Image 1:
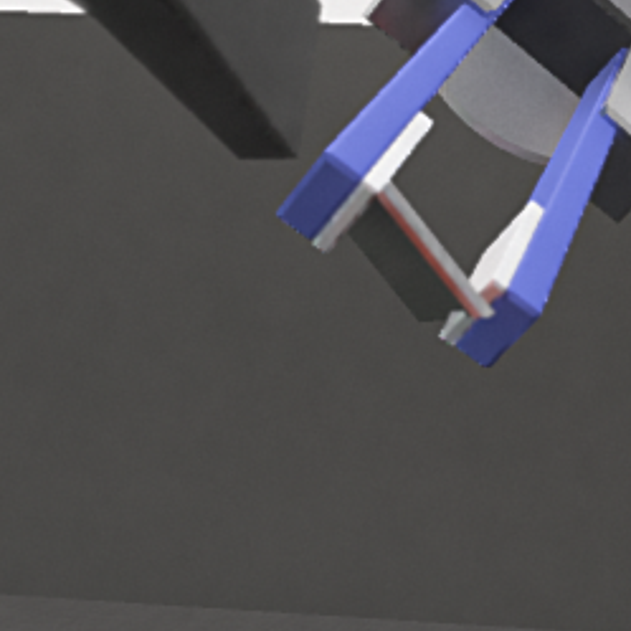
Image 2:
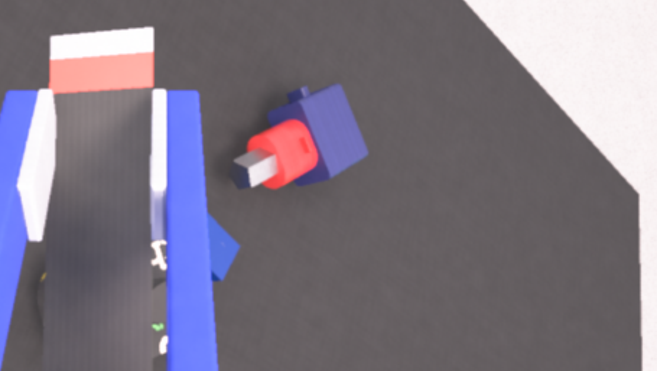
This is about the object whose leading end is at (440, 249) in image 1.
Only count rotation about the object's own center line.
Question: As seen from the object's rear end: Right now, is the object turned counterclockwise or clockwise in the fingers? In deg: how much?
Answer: counterclockwise, 15°
